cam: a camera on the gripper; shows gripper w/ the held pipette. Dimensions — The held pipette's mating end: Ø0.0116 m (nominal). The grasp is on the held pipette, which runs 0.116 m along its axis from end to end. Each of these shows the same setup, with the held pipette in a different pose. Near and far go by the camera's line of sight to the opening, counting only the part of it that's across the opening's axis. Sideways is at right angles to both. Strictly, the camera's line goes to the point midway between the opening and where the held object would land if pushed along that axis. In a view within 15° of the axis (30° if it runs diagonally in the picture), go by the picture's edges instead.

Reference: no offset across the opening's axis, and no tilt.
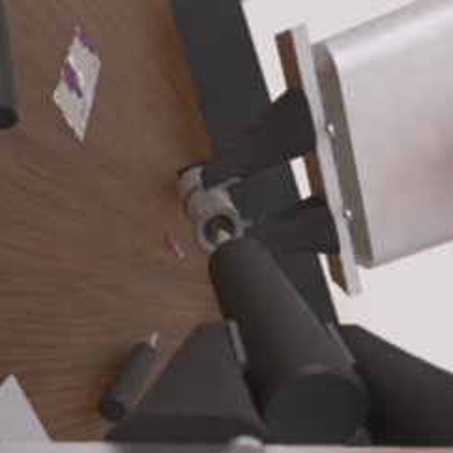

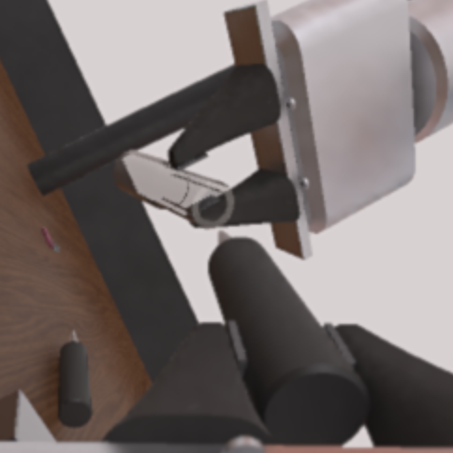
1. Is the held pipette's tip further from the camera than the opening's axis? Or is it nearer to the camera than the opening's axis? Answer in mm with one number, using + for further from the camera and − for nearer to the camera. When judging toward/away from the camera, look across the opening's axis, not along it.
3
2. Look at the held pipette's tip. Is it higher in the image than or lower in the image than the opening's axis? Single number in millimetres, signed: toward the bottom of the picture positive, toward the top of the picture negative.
8
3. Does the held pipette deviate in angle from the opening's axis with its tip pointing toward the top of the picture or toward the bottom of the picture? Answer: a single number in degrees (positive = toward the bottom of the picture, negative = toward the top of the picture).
-9.0
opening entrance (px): (213, 205)

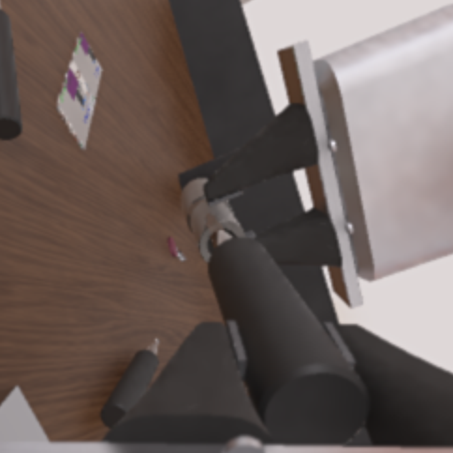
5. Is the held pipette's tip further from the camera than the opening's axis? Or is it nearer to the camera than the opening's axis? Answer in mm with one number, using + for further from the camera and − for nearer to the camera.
-6
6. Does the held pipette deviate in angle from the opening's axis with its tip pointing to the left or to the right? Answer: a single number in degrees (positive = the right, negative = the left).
0.0
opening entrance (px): (222, 244)

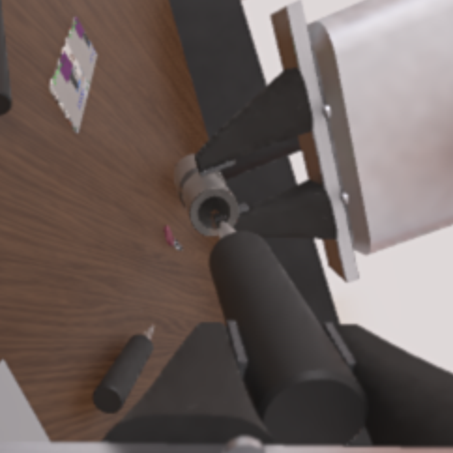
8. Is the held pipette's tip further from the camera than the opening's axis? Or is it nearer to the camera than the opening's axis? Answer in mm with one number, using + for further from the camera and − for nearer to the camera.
5
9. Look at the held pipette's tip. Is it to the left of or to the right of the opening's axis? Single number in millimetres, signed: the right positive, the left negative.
1
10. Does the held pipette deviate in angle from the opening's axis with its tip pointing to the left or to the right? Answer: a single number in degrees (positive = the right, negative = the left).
1.3
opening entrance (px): (214, 212)

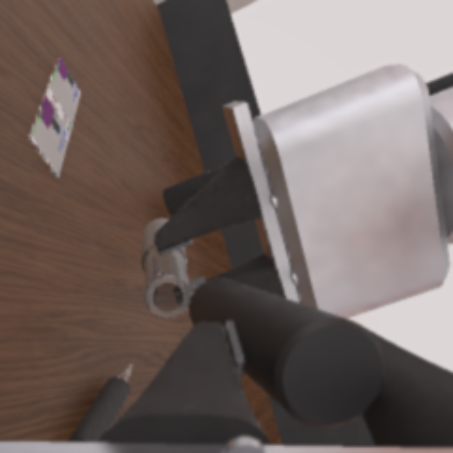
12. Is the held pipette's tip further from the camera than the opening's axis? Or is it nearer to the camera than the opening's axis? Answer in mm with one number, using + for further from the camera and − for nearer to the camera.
-1
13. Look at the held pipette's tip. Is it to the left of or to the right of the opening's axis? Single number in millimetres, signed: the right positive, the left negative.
10
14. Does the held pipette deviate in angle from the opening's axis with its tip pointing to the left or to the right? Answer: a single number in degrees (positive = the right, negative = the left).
-8.3
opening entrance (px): (167, 297)

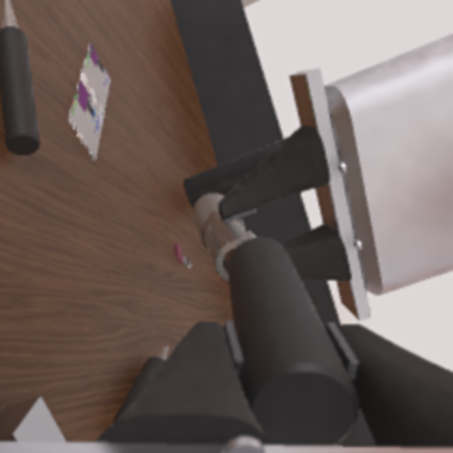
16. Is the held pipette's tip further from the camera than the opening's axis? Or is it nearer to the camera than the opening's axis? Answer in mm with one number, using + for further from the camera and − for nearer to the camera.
-11
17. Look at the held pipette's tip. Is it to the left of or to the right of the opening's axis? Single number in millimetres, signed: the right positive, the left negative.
9
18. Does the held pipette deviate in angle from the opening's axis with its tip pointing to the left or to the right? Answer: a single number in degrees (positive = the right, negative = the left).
5.0
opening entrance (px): (238, 261)

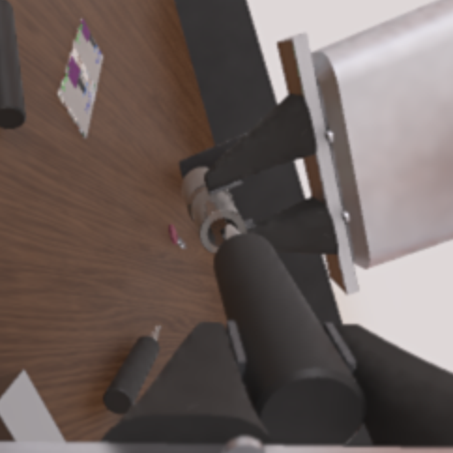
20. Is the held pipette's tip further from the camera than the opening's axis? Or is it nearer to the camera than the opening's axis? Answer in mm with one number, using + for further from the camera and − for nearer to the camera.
-5
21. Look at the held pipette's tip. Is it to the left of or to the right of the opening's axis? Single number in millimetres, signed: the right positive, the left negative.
3
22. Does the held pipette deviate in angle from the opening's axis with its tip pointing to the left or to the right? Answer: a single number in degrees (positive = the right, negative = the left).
1.5
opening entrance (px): (222, 232)

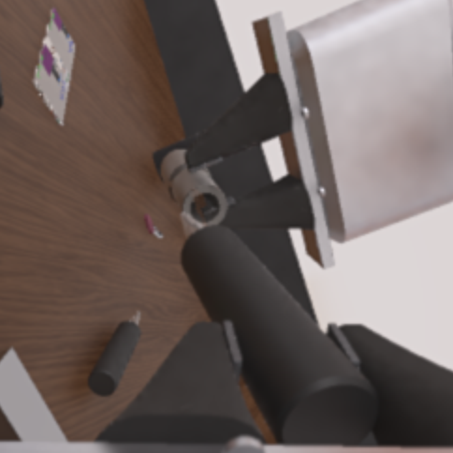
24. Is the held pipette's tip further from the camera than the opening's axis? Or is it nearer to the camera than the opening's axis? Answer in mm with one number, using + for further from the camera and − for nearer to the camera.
-8
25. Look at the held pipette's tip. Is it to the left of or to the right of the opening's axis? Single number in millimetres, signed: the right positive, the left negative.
-9
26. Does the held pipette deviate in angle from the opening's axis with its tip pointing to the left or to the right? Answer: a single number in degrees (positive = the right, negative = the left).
-3.2
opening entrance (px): (204, 207)
